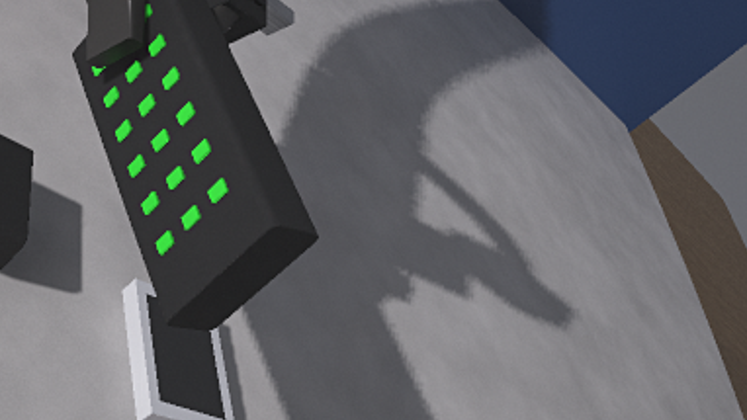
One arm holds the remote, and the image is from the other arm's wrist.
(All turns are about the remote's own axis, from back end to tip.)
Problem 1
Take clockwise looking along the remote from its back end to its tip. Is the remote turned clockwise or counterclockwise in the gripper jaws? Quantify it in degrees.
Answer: 8° clockwise

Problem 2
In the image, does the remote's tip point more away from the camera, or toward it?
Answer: Toward

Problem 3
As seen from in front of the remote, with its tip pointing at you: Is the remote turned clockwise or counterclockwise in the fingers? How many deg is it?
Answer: 8° counterclockwise
